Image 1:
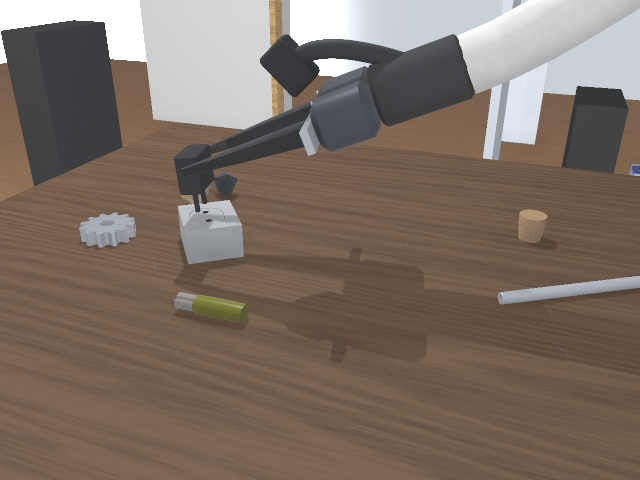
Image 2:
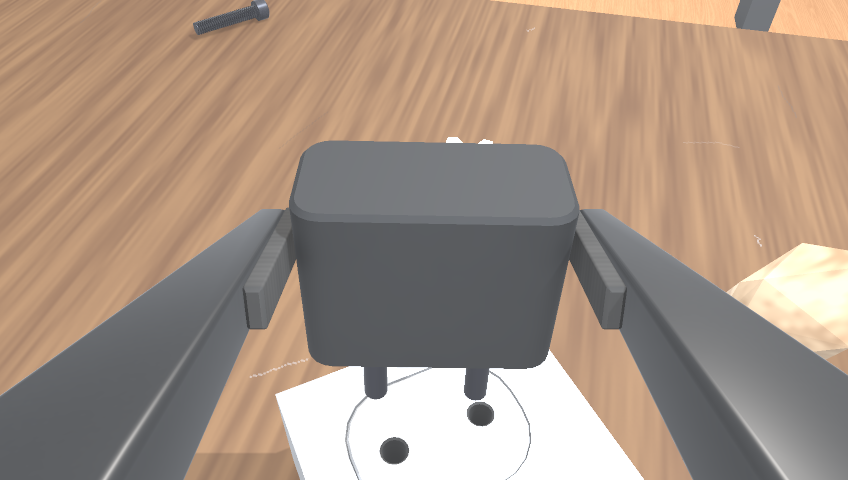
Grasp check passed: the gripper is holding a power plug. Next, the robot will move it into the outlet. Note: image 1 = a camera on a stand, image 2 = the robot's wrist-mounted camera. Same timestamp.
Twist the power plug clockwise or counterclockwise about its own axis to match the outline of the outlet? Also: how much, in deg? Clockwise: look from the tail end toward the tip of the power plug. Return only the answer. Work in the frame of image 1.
counterclockwise, 25.1°
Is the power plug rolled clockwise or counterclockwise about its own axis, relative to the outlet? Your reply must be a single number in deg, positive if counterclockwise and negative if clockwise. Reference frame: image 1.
-25.1
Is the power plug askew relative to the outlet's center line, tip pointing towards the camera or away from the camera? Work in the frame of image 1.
towards
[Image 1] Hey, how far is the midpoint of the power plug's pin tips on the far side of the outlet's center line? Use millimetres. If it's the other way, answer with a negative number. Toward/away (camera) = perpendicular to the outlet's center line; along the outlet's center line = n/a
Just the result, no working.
-1.4
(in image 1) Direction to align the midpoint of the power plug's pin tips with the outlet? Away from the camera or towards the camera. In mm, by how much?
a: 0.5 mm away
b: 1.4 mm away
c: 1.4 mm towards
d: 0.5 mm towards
b
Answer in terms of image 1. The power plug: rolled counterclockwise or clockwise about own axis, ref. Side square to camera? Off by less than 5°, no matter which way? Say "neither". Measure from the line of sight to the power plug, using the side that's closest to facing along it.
clockwise
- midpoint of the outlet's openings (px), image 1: (207, 216)
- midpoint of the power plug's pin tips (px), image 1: (201, 207)
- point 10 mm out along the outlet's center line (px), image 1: (206, 205)
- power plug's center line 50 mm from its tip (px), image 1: (191, 150)
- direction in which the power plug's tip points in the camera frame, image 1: [0.08, 0.91, 0.42]
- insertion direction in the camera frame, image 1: [-0.01, 0.90, 0.44]
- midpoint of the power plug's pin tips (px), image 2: (425, 392)
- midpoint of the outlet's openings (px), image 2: (438, 431)
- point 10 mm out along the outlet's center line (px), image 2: (439, 405)
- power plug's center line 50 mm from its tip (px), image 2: (434, 177)
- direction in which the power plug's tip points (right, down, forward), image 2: [-0.02, 0.77, 0.64]
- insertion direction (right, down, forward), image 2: [-0.01, 0.71, 0.71]
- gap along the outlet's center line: 8.9 mm
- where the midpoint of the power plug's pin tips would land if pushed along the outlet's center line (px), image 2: (425, 416)
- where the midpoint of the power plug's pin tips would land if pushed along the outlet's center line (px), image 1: (202, 217)
